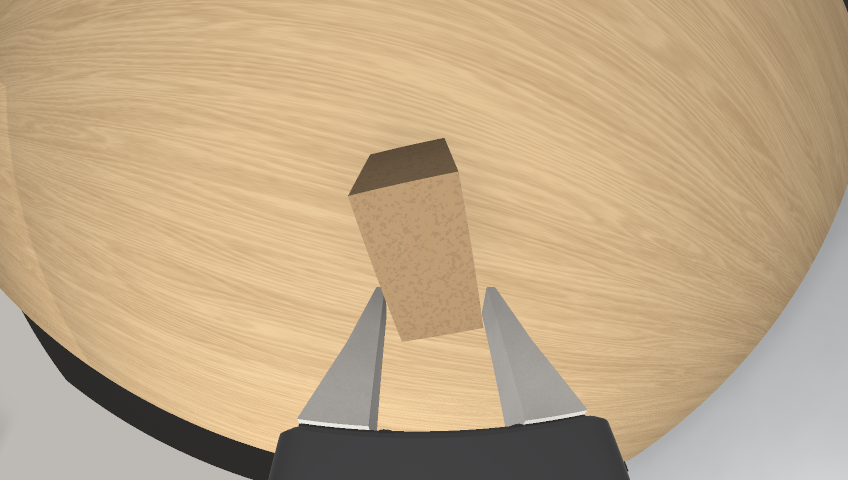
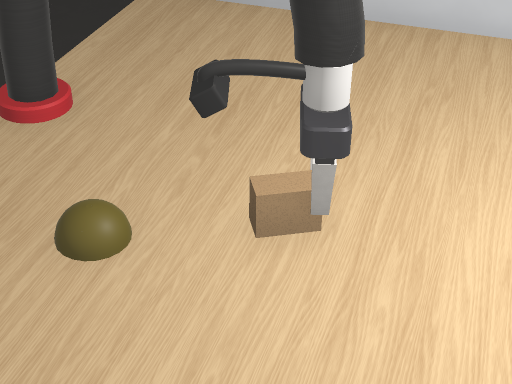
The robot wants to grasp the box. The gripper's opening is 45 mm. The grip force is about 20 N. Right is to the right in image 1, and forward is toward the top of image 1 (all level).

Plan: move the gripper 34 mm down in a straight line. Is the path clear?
No
